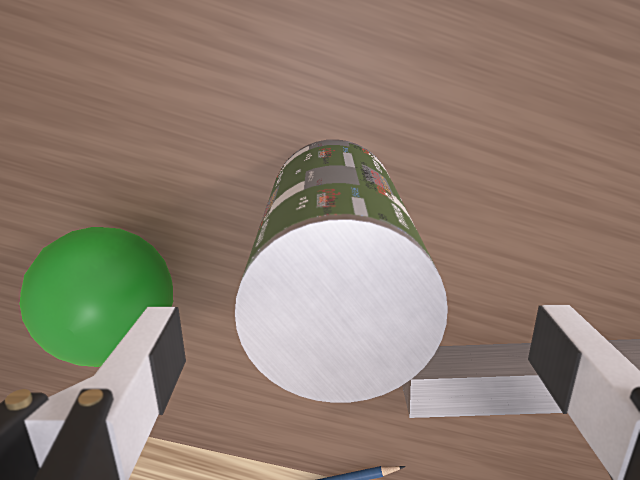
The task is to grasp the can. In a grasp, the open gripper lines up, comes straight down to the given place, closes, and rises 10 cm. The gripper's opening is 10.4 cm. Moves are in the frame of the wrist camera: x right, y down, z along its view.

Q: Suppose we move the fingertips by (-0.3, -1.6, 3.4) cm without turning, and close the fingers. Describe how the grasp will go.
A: It's held firmly, and lifts cleanly.

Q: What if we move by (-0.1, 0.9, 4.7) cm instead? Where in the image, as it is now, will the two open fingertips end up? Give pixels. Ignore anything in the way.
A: (215, 333) and (477, 332)

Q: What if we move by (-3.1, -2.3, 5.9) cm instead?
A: (150, 252) and (395, 251)

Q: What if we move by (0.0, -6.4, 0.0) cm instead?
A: (182, 119) and (532, 116)

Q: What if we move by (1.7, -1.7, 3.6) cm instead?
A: (256, 268) and (535, 267)

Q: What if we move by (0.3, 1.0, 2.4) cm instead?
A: (212, 347) and (510, 346)

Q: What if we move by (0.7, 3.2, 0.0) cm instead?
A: (205, 441) and (555, 440)

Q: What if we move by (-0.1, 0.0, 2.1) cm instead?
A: (197, 322) and (501, 320)

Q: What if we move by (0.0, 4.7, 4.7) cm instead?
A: (216, 430) and (479, 429)
